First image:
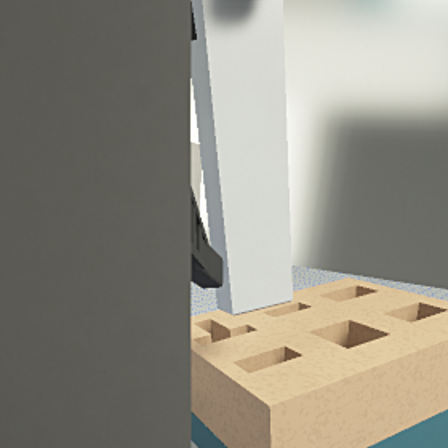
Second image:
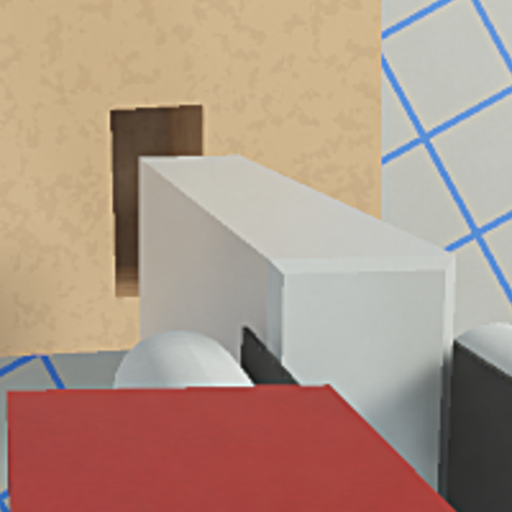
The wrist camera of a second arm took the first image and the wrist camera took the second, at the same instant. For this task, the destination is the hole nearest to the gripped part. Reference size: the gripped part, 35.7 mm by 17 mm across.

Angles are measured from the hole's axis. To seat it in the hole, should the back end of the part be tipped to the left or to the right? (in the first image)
right
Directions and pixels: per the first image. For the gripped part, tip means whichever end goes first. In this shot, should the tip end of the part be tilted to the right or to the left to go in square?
It should be tilted to the left.
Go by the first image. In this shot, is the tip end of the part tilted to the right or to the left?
It's tilted to the right.
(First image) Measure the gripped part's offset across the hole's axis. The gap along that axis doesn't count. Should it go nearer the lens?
No
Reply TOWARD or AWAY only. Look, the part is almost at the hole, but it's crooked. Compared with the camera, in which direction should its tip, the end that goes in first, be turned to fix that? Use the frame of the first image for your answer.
AWAY
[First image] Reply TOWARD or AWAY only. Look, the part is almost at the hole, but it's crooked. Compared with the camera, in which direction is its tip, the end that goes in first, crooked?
TOWARD
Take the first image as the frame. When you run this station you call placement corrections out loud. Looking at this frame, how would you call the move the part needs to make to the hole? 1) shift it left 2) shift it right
2
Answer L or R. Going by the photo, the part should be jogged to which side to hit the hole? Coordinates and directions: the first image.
R
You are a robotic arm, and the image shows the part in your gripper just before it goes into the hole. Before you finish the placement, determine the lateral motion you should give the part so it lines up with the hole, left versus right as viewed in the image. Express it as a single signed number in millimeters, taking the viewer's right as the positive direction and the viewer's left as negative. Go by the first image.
+5.8 mm
